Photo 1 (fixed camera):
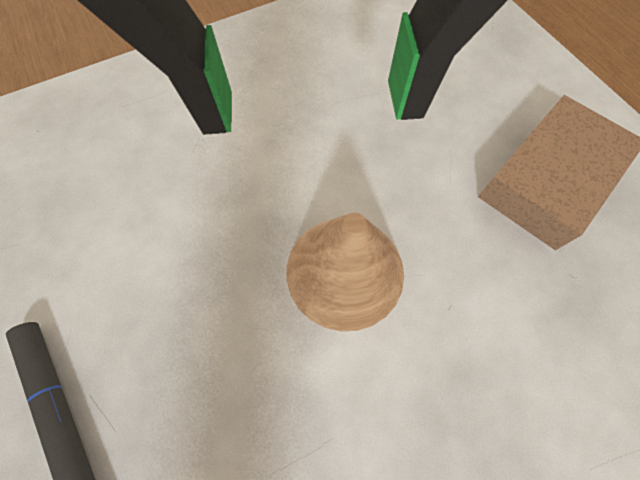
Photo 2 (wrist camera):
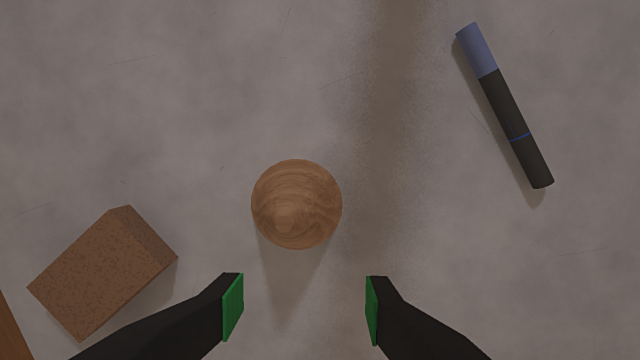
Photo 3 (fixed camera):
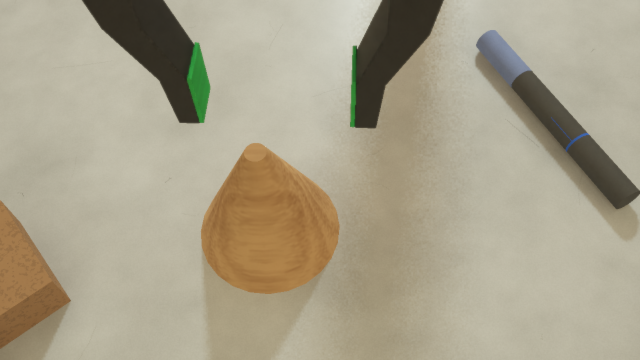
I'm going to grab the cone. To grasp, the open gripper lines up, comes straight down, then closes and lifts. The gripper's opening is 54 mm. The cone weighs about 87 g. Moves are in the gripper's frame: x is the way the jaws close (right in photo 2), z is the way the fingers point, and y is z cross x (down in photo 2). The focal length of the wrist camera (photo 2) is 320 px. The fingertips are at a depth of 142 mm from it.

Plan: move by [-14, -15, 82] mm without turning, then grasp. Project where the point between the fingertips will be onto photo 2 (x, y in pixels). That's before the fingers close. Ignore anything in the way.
[292, 221]

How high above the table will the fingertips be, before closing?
52 mm

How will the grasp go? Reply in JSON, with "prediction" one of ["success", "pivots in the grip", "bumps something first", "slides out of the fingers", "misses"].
{"prediction": "success"}

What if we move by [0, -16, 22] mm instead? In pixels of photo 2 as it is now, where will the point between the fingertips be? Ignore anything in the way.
[307, 243]

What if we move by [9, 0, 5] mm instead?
[324, 288]

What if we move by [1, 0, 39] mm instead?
[311, 263]

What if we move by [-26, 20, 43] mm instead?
[265, 293]

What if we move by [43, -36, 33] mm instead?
[390, 203]

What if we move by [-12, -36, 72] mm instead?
[295, 192]

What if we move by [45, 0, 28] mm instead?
[393, 272]

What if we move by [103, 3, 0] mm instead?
[541, 305]
